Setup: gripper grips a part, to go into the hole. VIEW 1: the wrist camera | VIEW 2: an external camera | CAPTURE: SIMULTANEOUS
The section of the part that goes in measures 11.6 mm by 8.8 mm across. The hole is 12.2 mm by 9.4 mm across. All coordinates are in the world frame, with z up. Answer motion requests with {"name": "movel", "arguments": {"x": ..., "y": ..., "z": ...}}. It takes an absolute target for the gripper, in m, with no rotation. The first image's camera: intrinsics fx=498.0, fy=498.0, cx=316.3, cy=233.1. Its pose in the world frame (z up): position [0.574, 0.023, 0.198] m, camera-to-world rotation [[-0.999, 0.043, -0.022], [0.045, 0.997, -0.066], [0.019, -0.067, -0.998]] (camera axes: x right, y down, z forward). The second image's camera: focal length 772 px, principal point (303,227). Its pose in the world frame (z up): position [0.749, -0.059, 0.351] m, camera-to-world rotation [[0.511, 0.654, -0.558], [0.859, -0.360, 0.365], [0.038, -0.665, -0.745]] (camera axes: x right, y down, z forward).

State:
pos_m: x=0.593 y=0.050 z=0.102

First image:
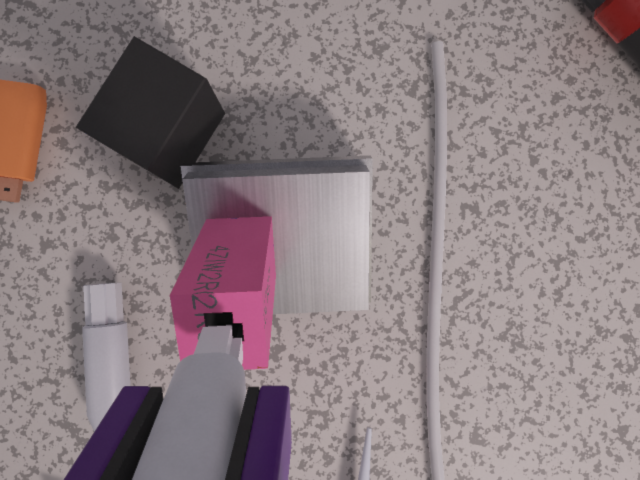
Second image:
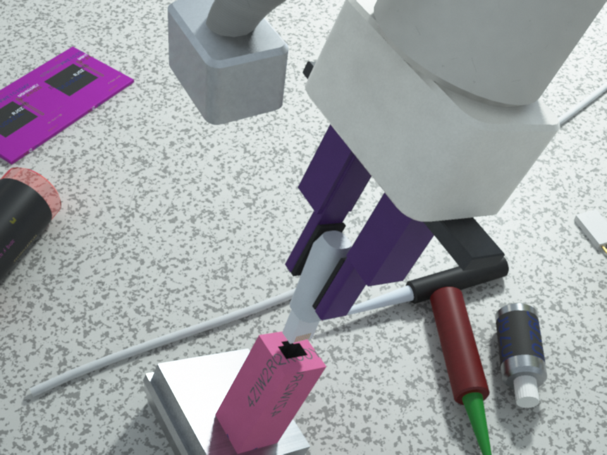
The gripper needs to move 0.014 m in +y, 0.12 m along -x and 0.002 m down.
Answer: {"name": "movel", "arguments": {"x": 0.473, "y": 0.064, "z": 0.100}}

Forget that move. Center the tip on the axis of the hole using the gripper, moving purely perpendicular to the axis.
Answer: {"name": "movel", "arguments": {"x": 0.594, "y": 0.051, "z": 0.101}}
